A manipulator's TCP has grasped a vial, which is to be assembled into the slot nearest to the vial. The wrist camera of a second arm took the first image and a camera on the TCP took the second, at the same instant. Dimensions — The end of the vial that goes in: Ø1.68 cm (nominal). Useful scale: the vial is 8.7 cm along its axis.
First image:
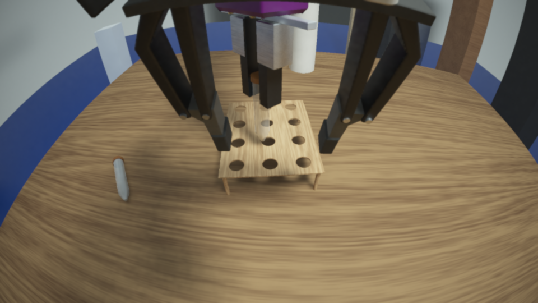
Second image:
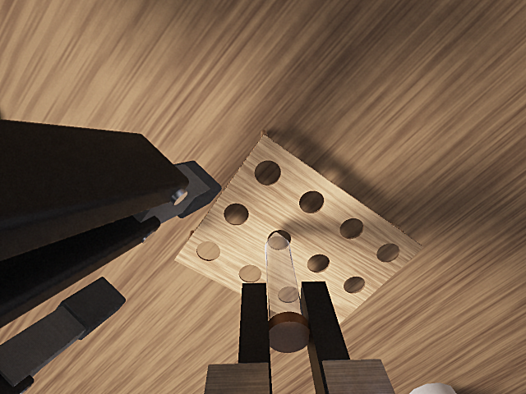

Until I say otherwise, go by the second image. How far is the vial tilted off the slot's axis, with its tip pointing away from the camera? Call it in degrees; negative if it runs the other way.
0
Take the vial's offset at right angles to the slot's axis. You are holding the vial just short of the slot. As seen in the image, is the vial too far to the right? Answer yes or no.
No
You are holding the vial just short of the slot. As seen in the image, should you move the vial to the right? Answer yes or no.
Yes
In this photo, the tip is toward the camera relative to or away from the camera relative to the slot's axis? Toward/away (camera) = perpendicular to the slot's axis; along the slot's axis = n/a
Toward
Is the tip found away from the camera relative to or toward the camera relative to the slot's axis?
Toward
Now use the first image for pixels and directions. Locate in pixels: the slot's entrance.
(268, 141)
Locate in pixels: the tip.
(262, 140)
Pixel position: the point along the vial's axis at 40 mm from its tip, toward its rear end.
(261, 113)
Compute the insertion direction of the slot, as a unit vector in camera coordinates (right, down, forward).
[0.01, 0.73, 0.68]
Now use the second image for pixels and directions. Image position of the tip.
(275, 234)
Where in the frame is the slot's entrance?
(279, 240)
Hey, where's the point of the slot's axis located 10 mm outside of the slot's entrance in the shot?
(280, 247)
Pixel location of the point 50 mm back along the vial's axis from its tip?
(281, 282)
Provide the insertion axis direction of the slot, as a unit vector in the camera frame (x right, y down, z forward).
[-0.03, -0.42, 0.91]
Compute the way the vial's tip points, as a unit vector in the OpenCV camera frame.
[-0.03, -0.42, 0.91]
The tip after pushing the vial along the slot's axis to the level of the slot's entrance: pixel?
(274, 227)
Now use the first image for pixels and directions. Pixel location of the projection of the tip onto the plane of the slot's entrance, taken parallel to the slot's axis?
(262, 146)
